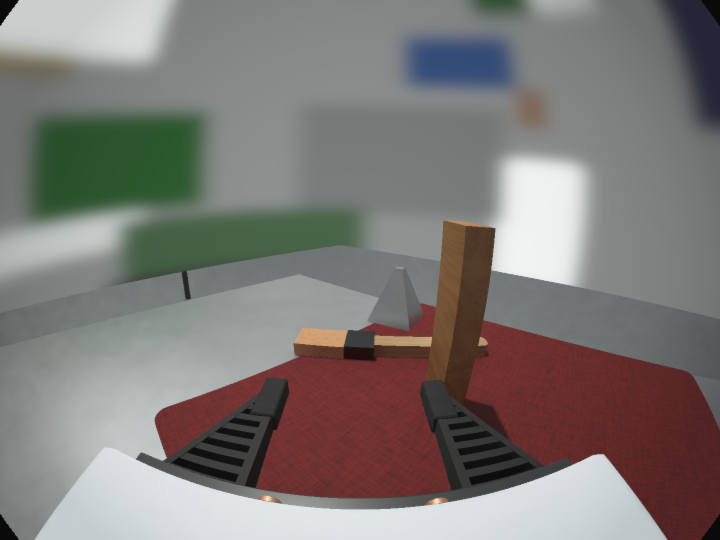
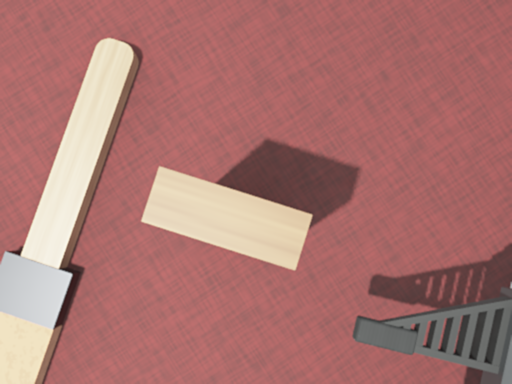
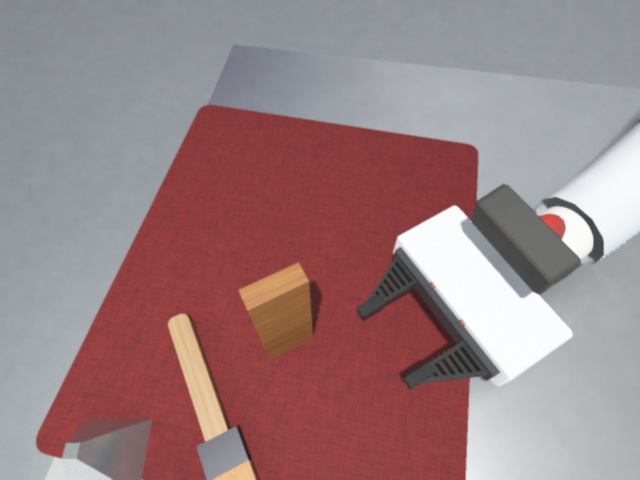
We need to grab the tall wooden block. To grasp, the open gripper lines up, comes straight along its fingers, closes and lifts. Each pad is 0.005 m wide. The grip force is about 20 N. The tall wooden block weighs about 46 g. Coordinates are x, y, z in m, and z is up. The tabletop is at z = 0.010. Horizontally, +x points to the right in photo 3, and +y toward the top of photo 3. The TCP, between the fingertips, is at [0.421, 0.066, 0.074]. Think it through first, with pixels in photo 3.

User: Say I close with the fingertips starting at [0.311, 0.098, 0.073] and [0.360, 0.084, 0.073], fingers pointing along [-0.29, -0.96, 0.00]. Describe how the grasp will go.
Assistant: Open fingertips: [233, 305] and [297, 324]
Their height above the table: 0.063 m
Way in: a finger hits the tall wooden block at [305, 304].
Answer: A finger hits the tall wooden block on the way in.
